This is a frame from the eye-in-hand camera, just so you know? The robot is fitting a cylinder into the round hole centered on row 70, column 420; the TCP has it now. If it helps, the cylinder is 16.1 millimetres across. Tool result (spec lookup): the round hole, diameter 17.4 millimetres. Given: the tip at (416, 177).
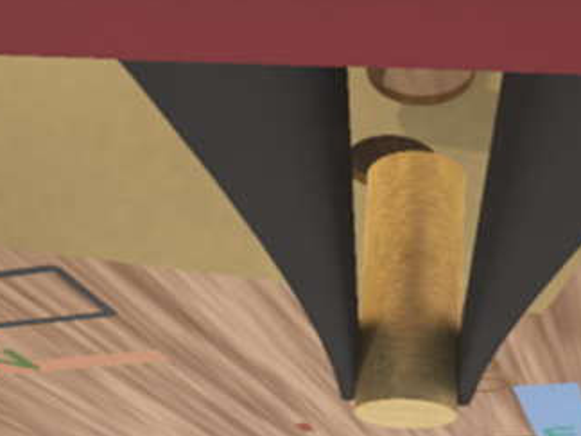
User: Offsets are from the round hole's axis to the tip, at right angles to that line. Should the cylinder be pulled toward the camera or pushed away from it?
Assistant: pulled
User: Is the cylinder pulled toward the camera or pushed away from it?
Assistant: pushed
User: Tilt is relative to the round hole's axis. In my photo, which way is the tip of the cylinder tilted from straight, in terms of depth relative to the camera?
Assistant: Toward the camera
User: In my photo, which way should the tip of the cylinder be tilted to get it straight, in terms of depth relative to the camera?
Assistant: Away from the camera
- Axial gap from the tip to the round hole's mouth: 12 mm
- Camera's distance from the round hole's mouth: 17.1 cm
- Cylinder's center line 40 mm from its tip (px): (405, 410)
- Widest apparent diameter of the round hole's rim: 110 px
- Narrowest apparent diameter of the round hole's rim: 74 px
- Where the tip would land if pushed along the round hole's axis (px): (419, 116)
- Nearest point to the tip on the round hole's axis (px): (417, 135)
